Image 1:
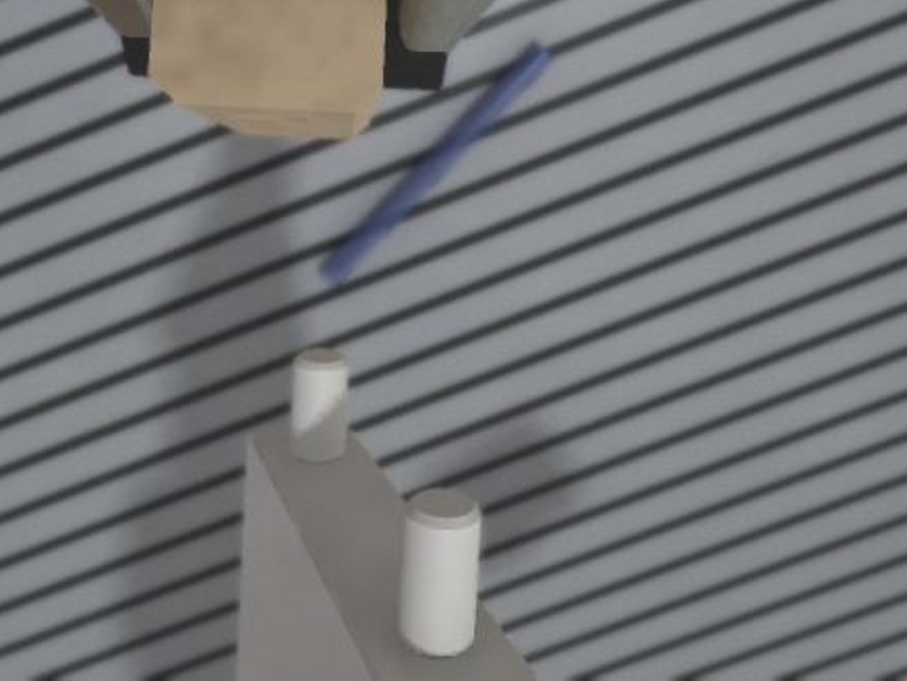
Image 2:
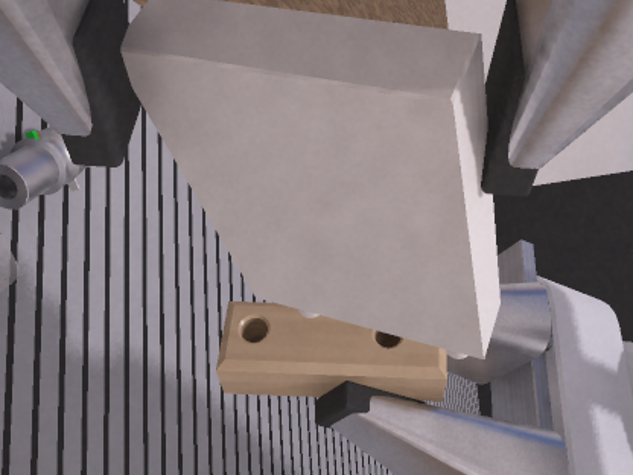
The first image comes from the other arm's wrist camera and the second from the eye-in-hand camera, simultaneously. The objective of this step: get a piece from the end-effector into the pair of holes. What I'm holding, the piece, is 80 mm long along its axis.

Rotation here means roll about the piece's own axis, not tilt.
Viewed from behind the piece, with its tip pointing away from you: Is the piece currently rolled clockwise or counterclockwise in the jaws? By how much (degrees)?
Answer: 18 deg clockwise
